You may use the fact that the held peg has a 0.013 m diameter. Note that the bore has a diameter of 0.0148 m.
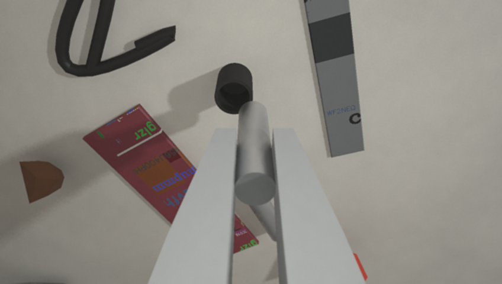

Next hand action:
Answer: Swing the held peg's rear end 4° farther from the camera, pivoting on its tip. Move the held peg 0.0090 m left and 0.0047 m closer to the camera. Then guide it straight in.
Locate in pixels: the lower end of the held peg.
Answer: (253, 114)
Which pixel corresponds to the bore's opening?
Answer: (233, 97)
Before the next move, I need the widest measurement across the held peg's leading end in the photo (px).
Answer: 29
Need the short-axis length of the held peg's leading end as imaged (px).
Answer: 26
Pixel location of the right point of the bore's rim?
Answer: (249, 97)
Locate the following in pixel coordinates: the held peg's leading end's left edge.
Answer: (238, 114)
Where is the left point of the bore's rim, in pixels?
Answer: (217, 97)
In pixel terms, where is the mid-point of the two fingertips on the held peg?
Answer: (254, 142)
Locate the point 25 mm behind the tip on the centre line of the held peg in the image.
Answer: (253, 142)
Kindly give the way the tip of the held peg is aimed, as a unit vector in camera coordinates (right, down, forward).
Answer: [-0.01, -0.50, 0.87]
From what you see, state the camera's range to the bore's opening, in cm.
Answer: 15.5 cm
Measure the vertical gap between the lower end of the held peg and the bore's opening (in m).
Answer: 0.0072
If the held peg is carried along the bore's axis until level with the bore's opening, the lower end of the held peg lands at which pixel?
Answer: (252, 106)
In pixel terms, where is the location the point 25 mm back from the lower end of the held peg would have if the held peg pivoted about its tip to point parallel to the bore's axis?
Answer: (254, 145)
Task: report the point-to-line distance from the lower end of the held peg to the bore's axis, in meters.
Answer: 0.0101
